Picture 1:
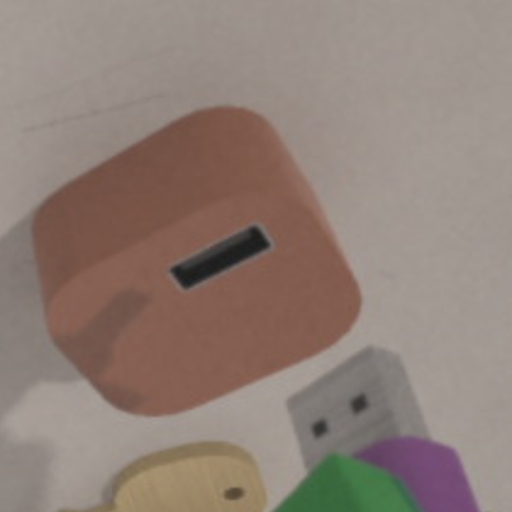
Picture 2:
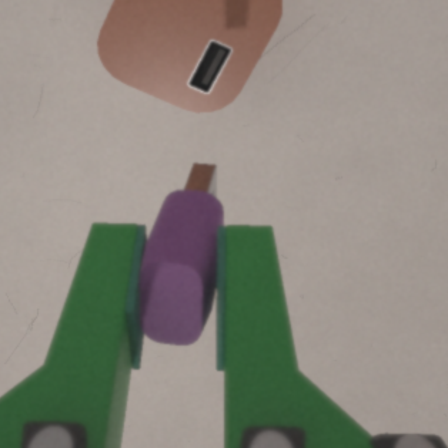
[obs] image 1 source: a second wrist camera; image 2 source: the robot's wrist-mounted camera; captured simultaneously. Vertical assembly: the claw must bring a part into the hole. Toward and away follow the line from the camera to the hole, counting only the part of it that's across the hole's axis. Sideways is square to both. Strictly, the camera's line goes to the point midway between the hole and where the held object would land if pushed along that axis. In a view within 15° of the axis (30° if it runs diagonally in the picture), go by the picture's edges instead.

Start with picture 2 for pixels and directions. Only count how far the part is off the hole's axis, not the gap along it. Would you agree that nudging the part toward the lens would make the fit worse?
No

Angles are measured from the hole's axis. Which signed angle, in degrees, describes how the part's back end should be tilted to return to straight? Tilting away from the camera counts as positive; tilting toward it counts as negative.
+7°

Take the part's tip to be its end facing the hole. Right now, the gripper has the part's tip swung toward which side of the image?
Right

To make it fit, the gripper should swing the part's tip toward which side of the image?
Left

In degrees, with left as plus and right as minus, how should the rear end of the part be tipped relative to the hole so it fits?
-7°

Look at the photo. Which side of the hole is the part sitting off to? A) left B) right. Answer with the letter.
B

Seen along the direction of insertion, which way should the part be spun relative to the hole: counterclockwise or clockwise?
It should be spun clockwise.

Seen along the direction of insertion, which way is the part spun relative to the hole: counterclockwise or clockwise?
It's spun counterclockwise.

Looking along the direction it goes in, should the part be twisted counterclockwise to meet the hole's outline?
No.
